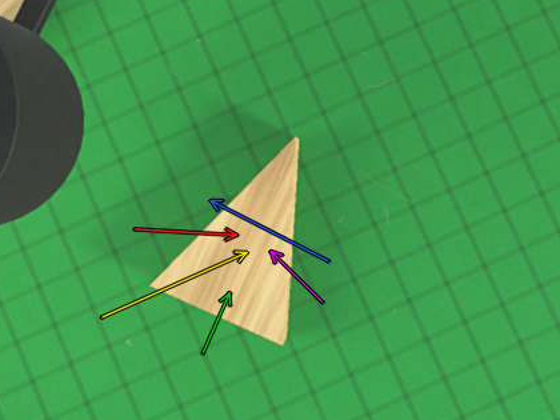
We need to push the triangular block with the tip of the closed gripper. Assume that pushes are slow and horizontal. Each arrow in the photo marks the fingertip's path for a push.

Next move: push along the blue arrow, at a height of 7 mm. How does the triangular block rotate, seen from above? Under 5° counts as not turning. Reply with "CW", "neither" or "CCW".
CCW

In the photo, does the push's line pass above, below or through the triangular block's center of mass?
Above it

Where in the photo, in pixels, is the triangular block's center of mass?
(246, 252)

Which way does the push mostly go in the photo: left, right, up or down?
left
